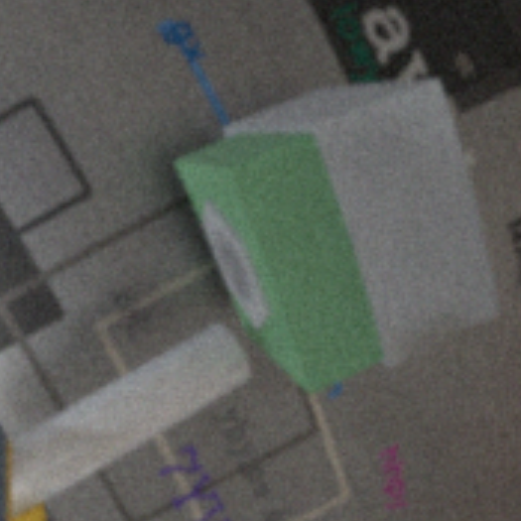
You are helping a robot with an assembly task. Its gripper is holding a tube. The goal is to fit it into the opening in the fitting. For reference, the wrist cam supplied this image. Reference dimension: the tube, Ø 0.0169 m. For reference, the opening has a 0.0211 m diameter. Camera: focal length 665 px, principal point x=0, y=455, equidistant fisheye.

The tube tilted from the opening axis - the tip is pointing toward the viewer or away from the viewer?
away
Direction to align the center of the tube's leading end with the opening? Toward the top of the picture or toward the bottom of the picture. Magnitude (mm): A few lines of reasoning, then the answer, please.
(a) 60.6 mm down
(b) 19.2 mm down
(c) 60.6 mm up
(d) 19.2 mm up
Tip at x=231, y=351, opening at x=233, y=266
Gap along the axis ≈ 8.4 mm
Pushed straight in, it lands at x=259, y=338
Its miss has a component of 76.6 px toward the bottom of the picture
Scale that way ≈ 3.98 px/mm
Offset = 76.6 / 3.98 = 19.2 mm
Answer: d
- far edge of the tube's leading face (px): x=221, y=354
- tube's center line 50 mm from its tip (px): x=65, y=449
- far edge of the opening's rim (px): x=226, y=272
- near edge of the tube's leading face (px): x=241, y=348
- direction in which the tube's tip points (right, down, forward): [0.86, -0.50, -0.05]
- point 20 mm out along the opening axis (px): x=161, y=299
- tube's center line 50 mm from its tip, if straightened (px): x=58, y=431
